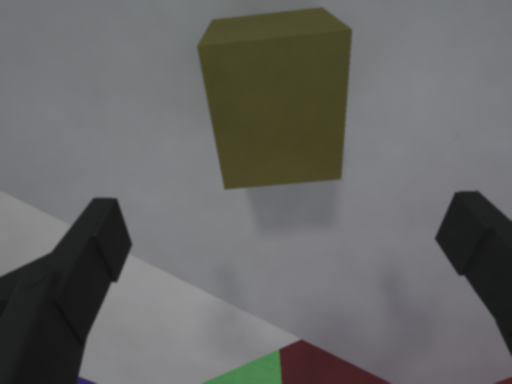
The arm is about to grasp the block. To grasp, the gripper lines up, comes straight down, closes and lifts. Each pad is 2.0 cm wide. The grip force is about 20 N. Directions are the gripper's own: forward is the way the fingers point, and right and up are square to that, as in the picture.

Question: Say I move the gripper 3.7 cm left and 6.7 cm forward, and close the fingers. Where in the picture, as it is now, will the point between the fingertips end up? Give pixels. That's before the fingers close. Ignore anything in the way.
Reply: (198, 129)

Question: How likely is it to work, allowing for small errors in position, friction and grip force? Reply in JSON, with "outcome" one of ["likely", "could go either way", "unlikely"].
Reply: {"outcome": "unlikely"}

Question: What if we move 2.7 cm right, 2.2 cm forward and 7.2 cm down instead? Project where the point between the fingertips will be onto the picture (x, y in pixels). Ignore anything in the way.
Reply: (327, 295)

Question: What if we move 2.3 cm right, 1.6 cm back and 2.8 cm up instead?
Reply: (393, 172)
